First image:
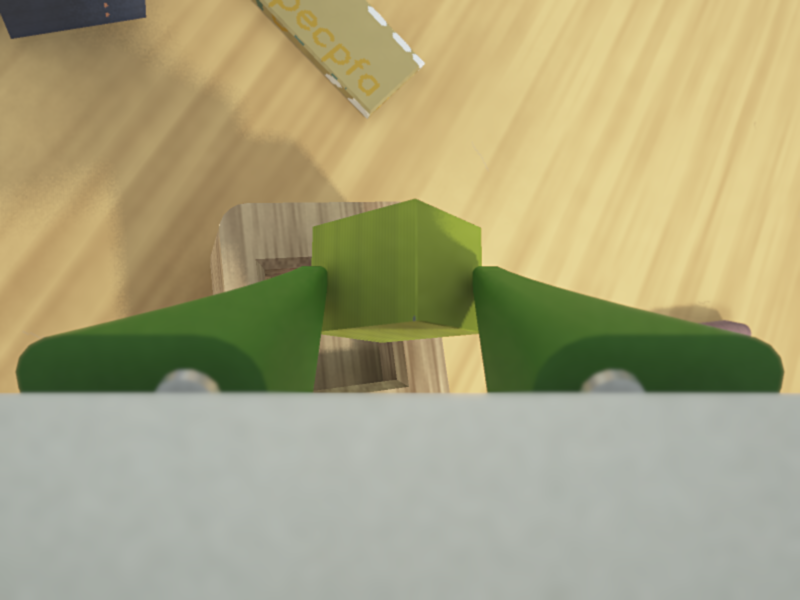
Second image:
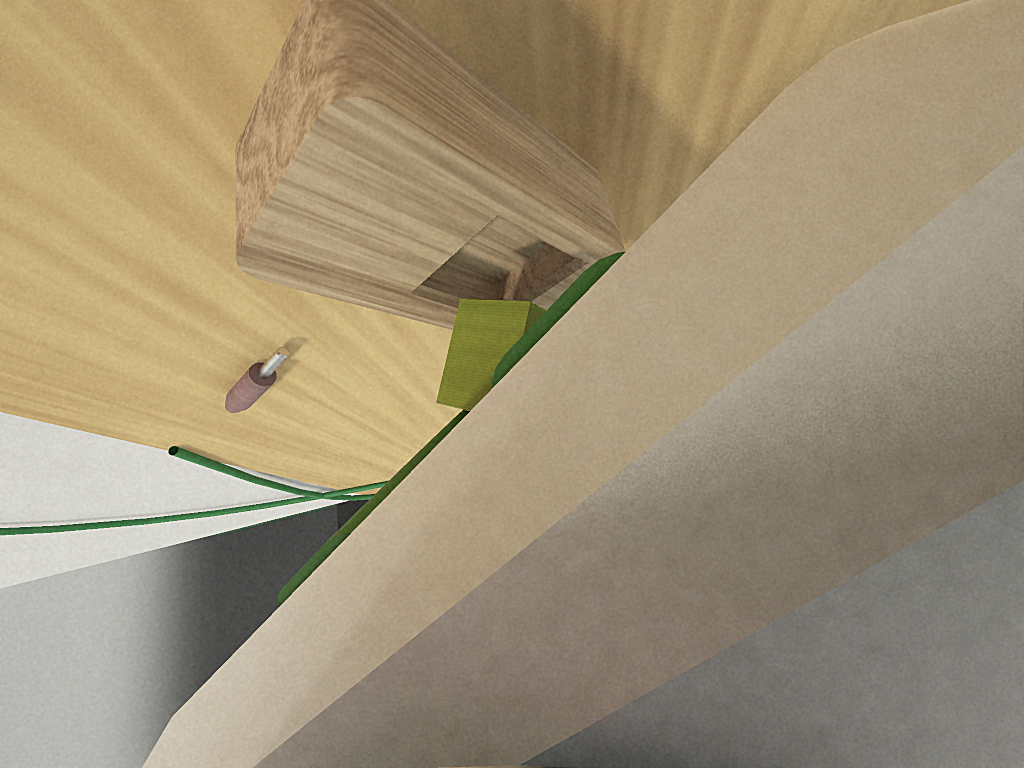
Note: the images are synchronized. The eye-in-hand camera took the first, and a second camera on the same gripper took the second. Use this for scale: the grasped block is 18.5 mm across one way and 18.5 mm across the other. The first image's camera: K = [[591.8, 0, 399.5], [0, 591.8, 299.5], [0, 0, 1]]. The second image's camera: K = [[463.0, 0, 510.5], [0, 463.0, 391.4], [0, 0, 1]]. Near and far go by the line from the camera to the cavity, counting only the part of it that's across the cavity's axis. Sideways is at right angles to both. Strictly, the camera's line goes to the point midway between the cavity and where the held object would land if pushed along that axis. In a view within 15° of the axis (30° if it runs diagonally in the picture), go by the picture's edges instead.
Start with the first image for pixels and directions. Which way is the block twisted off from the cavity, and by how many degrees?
Clockwise, 8°
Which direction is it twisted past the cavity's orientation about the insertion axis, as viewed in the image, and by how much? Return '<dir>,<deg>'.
clockwise,8
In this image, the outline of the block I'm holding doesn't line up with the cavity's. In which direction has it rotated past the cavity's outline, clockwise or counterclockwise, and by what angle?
Clockwise, 8°.
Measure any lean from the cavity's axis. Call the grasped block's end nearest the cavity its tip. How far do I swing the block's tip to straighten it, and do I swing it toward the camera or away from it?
25°, away from the camera
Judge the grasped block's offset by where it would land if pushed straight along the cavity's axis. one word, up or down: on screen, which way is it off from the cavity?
up
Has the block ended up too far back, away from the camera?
Yes
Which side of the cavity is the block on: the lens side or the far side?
the far side
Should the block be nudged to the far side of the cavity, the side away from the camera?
No
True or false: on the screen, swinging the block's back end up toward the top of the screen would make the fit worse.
False
